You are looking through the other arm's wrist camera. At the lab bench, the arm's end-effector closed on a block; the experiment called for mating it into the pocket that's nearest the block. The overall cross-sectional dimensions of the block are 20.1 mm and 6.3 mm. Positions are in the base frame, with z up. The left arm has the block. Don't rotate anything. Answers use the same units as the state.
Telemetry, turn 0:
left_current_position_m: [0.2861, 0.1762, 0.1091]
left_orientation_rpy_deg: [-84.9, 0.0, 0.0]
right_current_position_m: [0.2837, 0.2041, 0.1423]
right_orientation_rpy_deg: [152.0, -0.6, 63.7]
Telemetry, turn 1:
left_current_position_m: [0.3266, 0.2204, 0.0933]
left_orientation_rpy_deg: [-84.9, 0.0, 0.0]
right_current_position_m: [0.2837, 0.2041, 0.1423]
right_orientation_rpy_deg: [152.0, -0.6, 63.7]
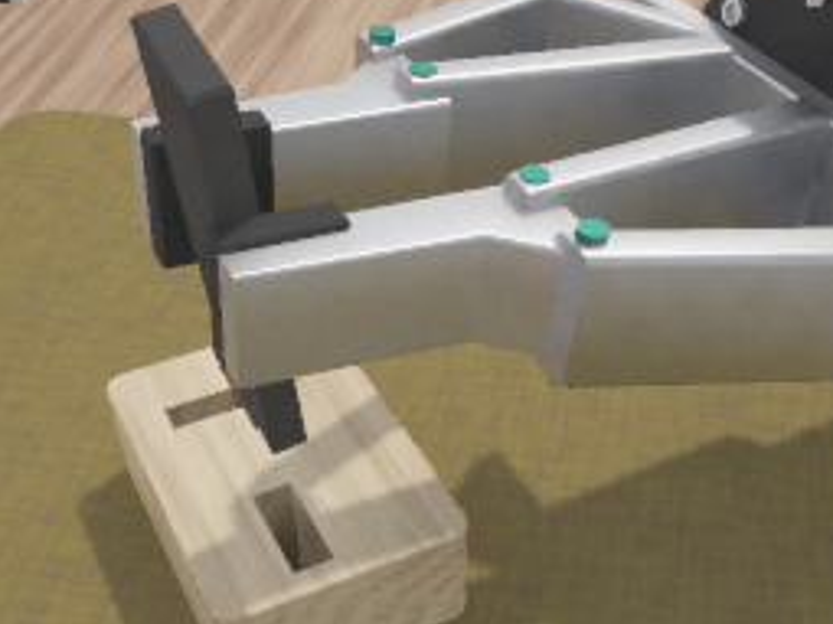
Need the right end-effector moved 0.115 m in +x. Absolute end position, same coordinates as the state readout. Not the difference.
[0.3987, 0.2041, 0.1423]
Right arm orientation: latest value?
[152.0, -0.6, 63.7]
